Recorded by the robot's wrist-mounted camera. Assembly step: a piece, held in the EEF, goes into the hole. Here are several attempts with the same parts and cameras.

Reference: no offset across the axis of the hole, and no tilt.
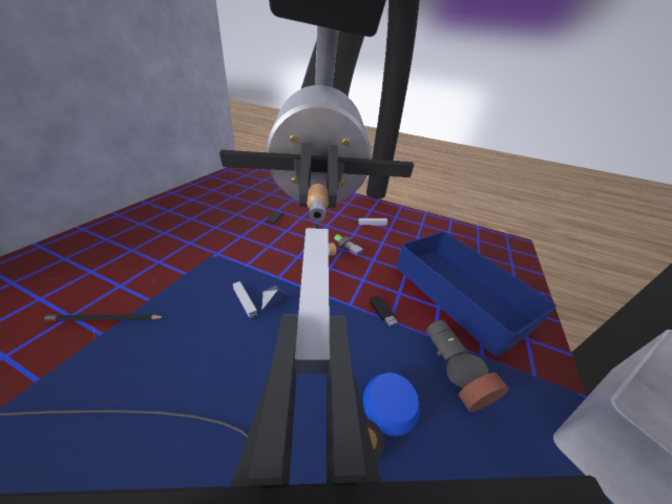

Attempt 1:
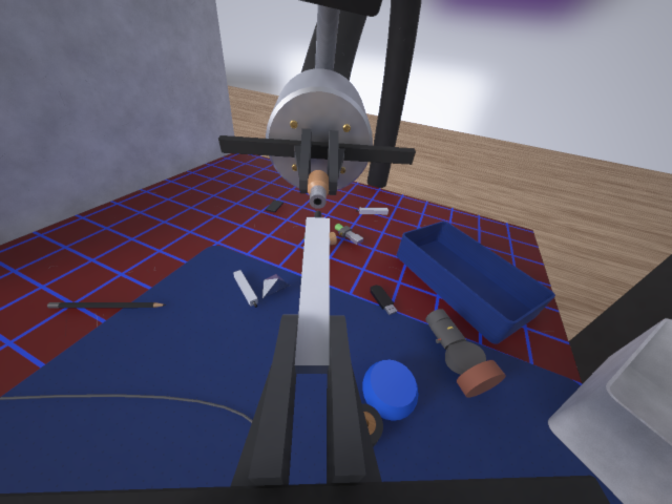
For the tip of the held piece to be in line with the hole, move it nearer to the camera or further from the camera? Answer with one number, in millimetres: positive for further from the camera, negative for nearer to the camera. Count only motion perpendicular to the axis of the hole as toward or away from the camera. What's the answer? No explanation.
+3

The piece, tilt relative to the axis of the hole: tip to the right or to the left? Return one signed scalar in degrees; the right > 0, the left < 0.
0

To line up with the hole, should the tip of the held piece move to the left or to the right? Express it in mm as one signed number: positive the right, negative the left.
0

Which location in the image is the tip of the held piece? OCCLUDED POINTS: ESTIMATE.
(318,213)

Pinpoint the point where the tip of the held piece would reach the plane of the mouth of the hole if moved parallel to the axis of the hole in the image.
(318,196)

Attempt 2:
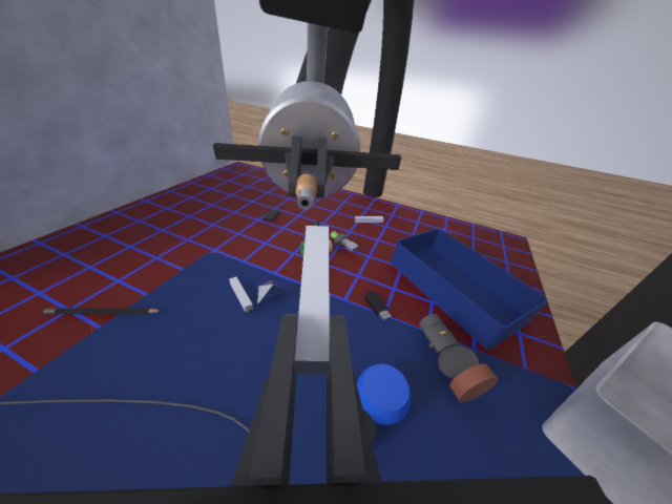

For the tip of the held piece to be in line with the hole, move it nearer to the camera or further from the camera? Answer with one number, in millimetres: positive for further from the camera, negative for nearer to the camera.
+1

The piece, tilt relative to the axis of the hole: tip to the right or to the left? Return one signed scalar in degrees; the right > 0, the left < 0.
0

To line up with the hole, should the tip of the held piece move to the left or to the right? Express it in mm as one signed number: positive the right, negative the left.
-7

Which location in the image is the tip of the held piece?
(317,223)

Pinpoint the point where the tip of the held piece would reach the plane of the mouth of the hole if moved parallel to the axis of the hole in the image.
(318,202)
